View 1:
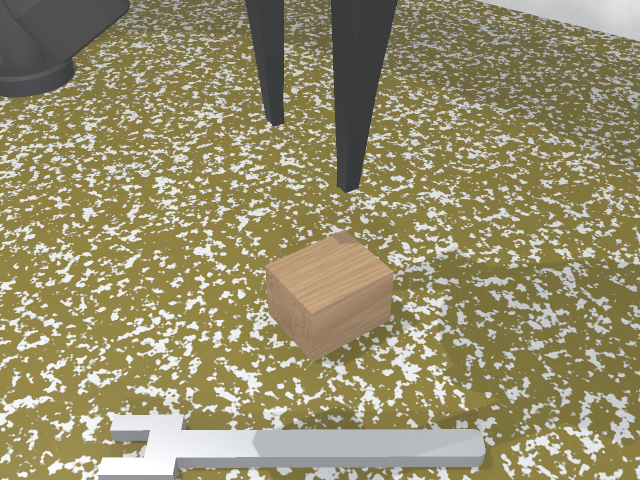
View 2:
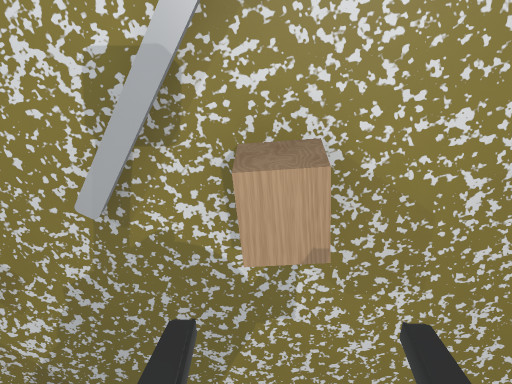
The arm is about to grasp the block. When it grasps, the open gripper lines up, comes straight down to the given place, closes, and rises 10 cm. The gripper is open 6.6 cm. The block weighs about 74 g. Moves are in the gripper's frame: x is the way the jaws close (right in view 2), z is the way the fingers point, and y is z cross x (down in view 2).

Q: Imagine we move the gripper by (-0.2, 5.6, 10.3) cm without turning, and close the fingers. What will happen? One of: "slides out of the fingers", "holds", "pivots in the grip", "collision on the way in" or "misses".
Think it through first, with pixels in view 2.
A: Open fingertips: (228, 263) and (332, 264)
Their height above the table: 2.3 cm
Way in: clear.
Between the pads: nothing. They close 0.8 cm to the side of it.
Answer: misses
